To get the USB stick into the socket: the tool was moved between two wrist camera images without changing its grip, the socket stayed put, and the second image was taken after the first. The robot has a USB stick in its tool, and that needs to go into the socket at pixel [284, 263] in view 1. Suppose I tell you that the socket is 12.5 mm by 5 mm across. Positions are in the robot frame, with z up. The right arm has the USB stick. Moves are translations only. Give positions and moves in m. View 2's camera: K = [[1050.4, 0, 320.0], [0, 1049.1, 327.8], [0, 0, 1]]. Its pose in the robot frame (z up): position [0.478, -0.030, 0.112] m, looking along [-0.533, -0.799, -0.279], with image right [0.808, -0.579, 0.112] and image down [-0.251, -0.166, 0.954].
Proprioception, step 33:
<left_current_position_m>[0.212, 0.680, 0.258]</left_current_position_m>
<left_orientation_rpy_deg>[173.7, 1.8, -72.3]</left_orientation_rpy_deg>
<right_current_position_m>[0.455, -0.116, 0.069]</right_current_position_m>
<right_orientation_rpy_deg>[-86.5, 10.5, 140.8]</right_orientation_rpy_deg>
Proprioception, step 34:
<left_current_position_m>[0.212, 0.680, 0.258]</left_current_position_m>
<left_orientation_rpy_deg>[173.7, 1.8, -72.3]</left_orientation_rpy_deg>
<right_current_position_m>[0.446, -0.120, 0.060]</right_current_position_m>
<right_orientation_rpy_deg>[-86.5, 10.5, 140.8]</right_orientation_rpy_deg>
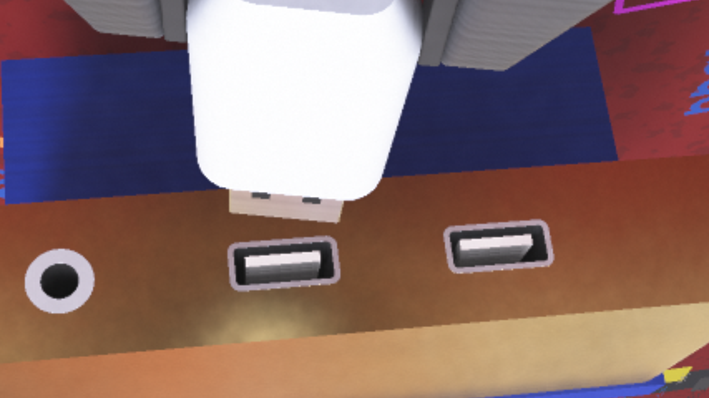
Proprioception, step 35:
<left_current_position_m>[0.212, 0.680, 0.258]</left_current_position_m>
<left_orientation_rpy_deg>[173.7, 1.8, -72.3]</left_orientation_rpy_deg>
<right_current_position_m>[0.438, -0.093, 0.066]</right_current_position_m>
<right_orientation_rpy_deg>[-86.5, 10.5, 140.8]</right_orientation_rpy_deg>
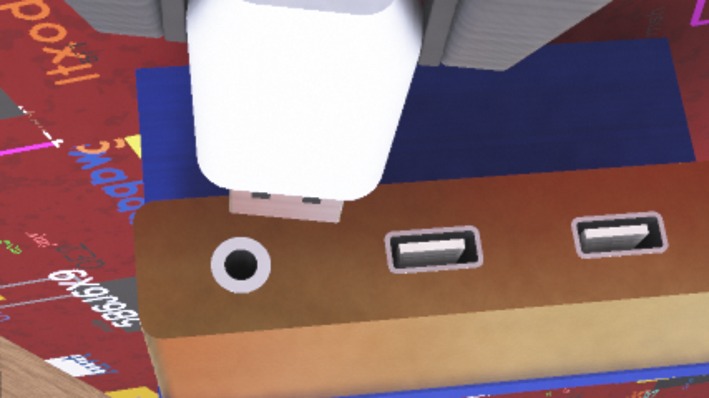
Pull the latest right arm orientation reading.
[-86.5, 10.5, 140.8]

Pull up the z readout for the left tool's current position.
0.258

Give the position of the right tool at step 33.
[0.455, -0.116, 0.069]
